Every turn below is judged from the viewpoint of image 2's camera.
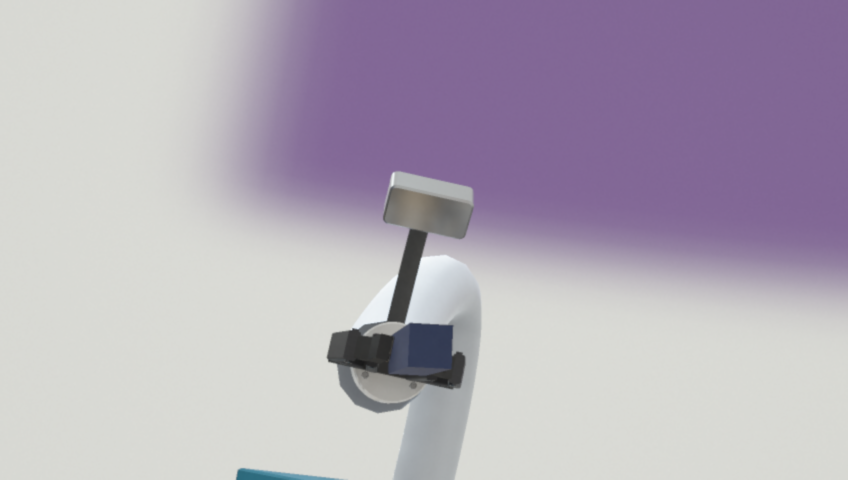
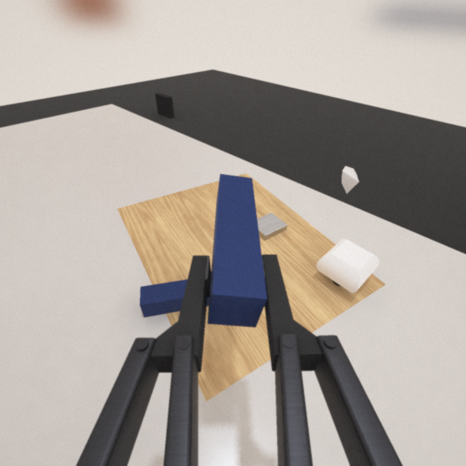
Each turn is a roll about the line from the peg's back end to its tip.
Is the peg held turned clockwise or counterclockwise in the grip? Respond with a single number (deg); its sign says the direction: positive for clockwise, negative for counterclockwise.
9.5

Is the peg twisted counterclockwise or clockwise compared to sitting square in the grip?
clockwise
